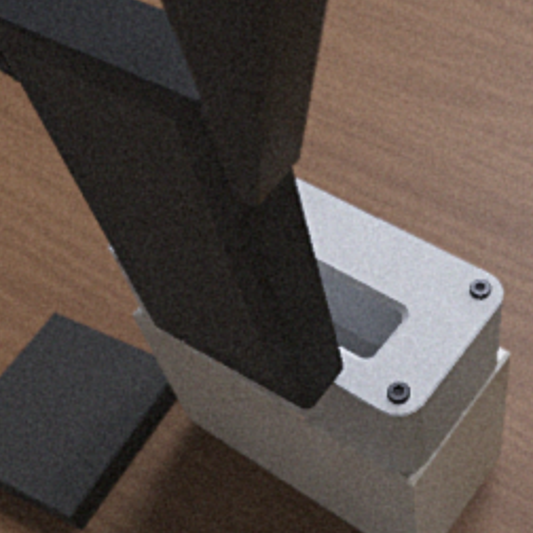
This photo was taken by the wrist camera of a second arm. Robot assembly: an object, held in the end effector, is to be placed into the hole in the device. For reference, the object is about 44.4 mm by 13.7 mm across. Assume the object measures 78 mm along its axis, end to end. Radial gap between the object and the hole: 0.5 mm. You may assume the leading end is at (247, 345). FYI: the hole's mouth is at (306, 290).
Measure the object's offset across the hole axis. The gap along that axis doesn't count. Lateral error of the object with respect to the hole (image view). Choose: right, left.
Left

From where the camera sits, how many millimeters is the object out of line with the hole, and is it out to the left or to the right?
16 mm, to the left
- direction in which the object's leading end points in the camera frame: [0.08, 0.54, 0.84]
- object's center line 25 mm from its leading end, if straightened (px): (219, 272)
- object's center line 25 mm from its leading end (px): (216, 271)

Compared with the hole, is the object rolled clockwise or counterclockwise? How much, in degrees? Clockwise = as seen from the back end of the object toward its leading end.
1° counterclockwise
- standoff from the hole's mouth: 2 mm

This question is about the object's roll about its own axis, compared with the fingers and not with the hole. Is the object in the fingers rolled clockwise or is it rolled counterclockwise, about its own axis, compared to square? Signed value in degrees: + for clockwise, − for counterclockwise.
-1

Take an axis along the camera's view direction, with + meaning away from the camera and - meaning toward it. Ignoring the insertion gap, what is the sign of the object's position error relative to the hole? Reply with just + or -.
-

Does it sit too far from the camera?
No.

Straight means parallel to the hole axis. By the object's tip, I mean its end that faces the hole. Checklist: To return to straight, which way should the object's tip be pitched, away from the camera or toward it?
The tip should be pitched 2° away from the camera.

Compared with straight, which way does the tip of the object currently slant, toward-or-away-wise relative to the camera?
Toward the camera
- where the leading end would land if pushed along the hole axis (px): (248, 349)
